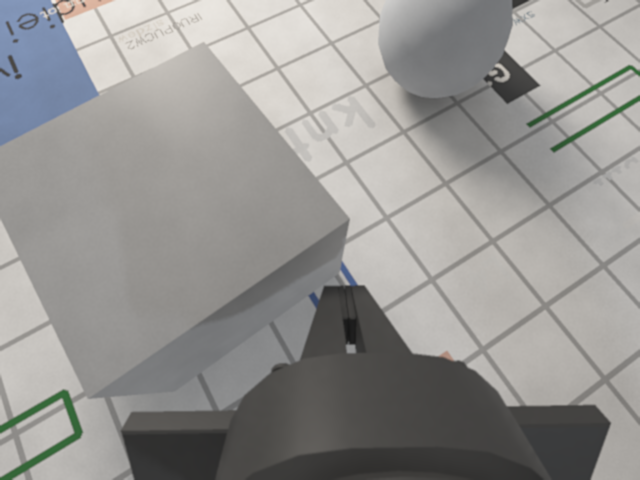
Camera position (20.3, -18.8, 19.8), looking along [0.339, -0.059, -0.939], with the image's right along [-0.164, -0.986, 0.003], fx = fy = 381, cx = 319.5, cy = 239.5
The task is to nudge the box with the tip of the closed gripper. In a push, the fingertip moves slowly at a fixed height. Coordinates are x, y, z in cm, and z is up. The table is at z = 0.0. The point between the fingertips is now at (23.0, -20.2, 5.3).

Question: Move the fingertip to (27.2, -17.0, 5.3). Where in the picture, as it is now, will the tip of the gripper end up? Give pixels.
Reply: (249, 211)

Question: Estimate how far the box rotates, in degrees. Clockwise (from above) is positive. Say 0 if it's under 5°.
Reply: -13

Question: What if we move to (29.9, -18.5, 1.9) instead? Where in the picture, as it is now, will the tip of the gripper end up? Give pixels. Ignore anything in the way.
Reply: (282, 188)

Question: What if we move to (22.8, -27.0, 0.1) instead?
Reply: (467, 301)

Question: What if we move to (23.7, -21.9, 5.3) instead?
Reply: (380, 273)
